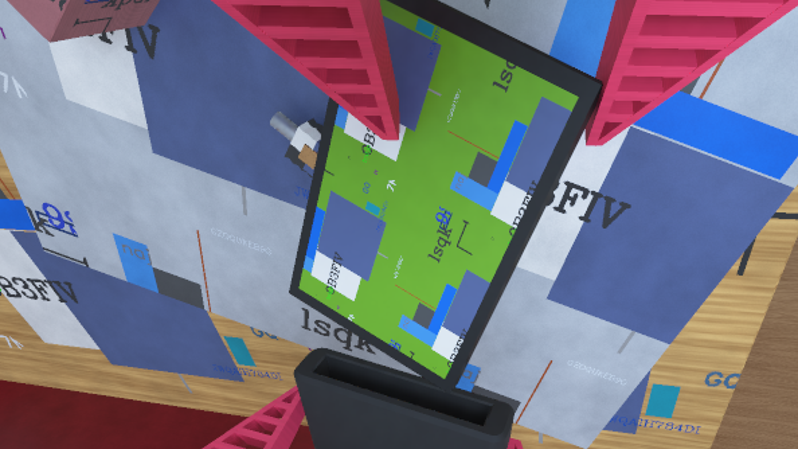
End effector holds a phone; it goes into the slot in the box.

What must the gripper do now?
Tilt the phone's tail end 19.5° left and 3.5° to the near side, pivoting on its leading end. Roll it 6.6° counterclockwise, as seen from its tail end. Move the phone 8.8 mm right and 3.6 mm to the near side. Then slide it straight in.

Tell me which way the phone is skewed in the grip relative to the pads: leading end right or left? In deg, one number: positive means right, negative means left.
-21.0

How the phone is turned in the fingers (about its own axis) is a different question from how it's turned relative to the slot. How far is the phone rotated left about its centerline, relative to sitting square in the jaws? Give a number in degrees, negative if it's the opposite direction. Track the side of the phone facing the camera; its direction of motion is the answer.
21.5

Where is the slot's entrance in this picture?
(400, 387)

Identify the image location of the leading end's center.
(372, 339)

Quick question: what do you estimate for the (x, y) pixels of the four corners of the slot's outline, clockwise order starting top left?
(326, 354), (491, 405), (483, 424), (312, 370)

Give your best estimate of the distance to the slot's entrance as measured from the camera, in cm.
18.9 cm

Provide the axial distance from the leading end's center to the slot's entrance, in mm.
24.0 mm

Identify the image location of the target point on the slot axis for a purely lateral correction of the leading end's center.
(397, 343)

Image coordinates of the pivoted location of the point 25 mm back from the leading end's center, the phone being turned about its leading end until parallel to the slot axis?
(365, 283)

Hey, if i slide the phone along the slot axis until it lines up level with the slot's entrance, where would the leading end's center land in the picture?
(377, 383)

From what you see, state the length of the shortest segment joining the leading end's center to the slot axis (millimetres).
9.5 mm

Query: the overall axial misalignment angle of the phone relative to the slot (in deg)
19.8°
